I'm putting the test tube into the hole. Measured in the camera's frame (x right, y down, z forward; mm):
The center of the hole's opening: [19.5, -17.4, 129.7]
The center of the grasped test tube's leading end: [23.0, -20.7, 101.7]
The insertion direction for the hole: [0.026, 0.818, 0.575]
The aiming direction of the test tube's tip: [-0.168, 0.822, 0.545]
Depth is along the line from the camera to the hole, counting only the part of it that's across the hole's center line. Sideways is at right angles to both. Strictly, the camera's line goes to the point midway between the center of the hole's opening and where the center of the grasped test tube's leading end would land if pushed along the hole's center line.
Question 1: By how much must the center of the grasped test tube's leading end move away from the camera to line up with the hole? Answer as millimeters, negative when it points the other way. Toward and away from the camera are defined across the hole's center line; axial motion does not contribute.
20.0

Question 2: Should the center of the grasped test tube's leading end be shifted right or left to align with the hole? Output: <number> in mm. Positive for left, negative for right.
7.8

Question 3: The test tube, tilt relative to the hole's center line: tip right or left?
left

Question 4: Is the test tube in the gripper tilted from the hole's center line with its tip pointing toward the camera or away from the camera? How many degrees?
toward, 3.6 deg
